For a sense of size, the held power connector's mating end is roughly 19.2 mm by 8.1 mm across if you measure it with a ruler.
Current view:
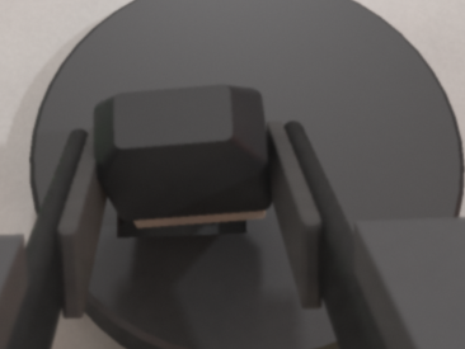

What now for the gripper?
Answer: Tilt the held power connector's top 6.0 degrees right and 5.0 degrees away from the camera, pivoting on its leading end. Shift the held power connector 2.9 mm left. Then slide it straight in.
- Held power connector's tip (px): (199, 197)
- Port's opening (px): (181, 209)
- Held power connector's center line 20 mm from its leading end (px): (184, 150)
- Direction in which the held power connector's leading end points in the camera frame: [0.10, 0.40, 0.91]
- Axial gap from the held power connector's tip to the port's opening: 4.6 mm
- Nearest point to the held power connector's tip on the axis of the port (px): (180, 197)
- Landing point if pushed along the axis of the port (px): (200, 209)
